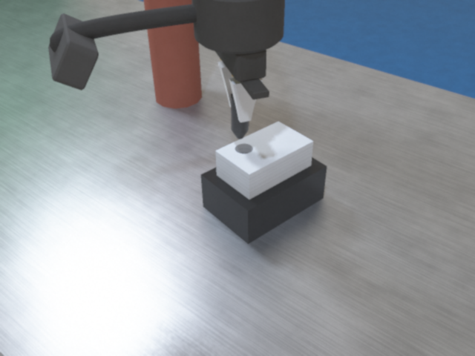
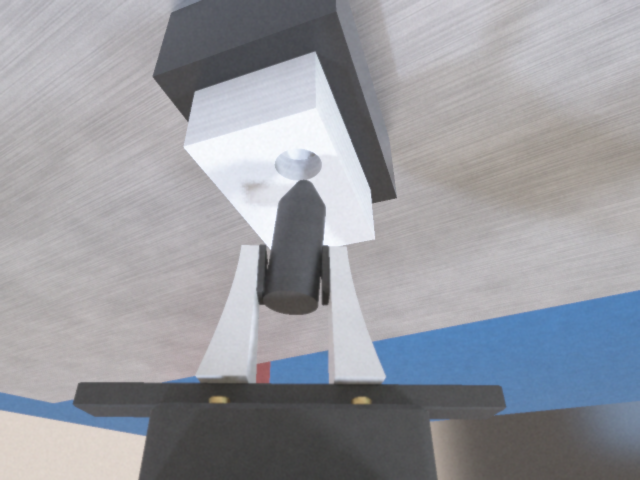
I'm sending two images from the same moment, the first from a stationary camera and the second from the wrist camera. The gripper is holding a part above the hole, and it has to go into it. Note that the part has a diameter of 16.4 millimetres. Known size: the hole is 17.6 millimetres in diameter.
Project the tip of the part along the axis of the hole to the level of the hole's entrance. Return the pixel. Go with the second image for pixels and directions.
(304, 159)

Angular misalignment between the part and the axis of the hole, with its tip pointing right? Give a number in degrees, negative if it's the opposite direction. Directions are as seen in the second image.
4.9

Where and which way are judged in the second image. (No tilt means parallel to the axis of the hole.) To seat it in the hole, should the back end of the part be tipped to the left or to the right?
right

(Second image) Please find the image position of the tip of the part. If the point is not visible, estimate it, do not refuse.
(304, 185)

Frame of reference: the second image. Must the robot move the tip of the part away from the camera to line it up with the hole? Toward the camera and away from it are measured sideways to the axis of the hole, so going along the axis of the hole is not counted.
yes

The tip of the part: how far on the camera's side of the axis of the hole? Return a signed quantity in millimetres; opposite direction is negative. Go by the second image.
3.1

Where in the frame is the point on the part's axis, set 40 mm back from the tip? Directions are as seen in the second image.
(292, 287)

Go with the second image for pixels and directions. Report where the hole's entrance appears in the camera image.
(298, 165)

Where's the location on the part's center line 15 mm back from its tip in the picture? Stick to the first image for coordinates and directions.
(239, 124)

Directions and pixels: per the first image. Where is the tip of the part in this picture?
(239, 137)

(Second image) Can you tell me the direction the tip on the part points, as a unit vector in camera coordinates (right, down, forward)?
[0.09, -0.84, 0.54]

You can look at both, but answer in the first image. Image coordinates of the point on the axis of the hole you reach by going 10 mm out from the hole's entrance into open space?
(243, 139)

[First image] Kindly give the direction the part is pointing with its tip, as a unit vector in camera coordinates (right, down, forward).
[0.00, 0.74, 0.67]

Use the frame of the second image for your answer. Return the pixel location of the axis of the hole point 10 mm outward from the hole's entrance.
(298, 186)

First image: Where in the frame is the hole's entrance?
(243, 148)

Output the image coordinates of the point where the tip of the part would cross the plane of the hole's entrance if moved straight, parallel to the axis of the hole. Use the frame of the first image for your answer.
(240, 147)

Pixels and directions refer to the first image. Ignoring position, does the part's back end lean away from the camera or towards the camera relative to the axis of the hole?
towards

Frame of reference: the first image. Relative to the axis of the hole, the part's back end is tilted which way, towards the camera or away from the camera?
towards

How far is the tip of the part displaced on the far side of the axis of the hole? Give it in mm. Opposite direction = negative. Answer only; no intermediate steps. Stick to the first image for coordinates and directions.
1.3

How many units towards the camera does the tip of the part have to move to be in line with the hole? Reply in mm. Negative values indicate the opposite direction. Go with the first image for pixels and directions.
1.3
